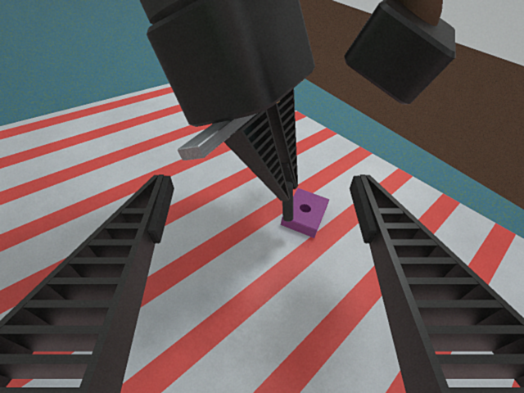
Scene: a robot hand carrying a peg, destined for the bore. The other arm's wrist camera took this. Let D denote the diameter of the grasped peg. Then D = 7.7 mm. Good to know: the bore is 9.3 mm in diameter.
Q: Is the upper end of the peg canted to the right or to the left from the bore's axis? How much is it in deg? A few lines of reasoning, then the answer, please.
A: Lower end at (288, 218)
30 mm back along its center line: (287, 184)
If it were straight, that would be at (295, 188)
The difference has a component of 9.1 px to the left
At about 1.54 px/mm, that's 9.1 / 1.54 = 5.9 mm
Its upper end leans asin(5.9 / 30) = 11° that way, so its lower end points to the right
=> left, 11°
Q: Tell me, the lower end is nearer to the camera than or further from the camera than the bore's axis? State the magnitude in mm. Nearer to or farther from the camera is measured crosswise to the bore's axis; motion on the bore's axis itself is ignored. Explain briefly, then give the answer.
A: Lower end at (288, 218), bore at (305, 208)
Gap along the axis ≈ 9.3 mm
Pushed straight in, it lands at (286, 227)
Its miss has a component of 23.2 px nearer to the camera
Scale that way ≈ 0.95 px/mm
Offset = 23.2 / 0.95 = 24.4 mm
=> nearer, 24.4 mm
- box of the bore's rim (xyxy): [299, 204, 311, 212]
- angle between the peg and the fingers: 16°
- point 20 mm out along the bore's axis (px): (310, 189)
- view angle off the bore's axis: 45°
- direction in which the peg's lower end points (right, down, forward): [0.08, 0.81, 0.57]
